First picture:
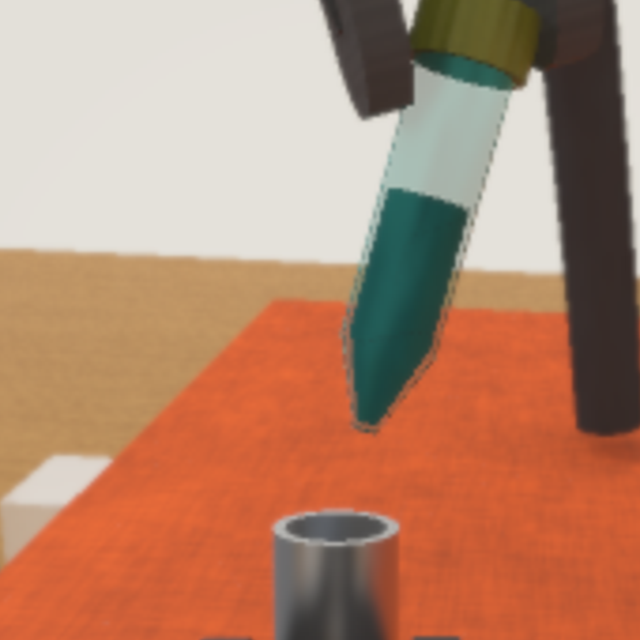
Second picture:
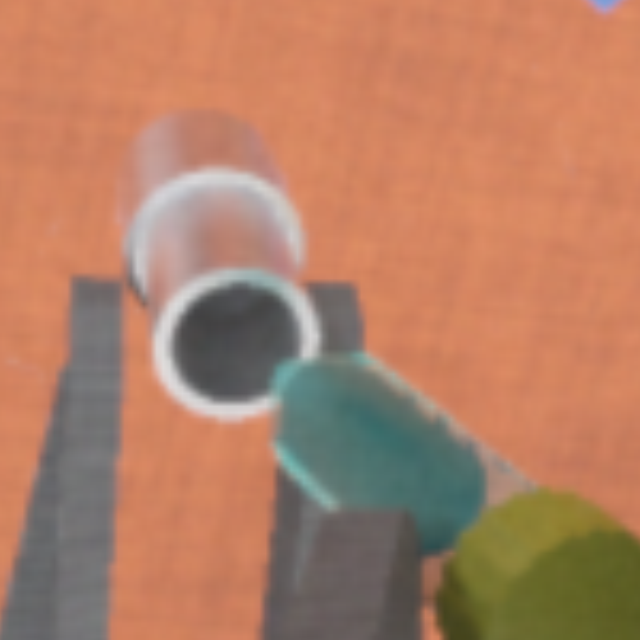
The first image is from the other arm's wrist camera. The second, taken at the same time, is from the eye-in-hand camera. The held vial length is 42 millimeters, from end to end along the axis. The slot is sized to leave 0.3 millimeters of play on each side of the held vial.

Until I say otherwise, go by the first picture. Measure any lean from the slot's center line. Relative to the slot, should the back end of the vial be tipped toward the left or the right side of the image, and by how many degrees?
Toward the left side, 15 degrees
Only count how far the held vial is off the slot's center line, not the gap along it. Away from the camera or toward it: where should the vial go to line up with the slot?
Toward it
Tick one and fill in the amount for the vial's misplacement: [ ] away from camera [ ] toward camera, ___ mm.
Away from camera, 1.3 mm
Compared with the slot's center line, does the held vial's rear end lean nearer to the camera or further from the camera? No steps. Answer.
further
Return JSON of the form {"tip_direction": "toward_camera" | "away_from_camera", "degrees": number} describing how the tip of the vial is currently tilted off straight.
{"tip_direction": "toward_camera", "degrees": 3}
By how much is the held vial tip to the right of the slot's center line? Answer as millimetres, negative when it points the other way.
2.8
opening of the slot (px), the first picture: [336, 526]
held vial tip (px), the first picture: [364, 430]
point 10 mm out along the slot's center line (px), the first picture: [335, 428]
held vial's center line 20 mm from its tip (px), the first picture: [419, 235]
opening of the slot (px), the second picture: [237, 343]
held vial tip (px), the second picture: [288, 376]
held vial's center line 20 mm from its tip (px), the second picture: [405, 478]
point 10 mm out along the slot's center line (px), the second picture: [249, 396]
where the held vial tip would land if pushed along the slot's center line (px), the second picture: [274, 327]
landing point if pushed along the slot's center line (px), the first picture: [364, 523]
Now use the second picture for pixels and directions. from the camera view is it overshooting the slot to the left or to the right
to the right
